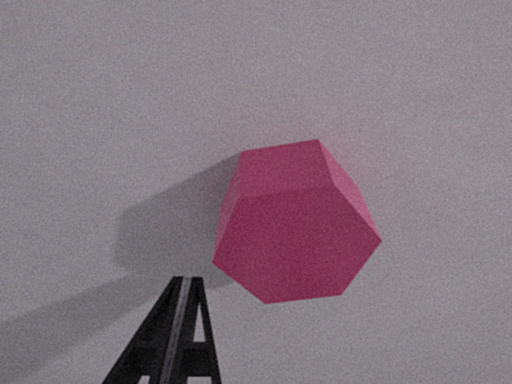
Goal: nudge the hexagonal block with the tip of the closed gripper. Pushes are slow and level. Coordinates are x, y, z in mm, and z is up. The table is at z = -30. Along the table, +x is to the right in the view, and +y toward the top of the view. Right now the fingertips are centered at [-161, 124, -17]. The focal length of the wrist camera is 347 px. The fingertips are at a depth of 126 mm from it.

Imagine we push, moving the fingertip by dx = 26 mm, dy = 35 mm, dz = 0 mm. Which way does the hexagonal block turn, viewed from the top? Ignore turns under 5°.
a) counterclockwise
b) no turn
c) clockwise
c
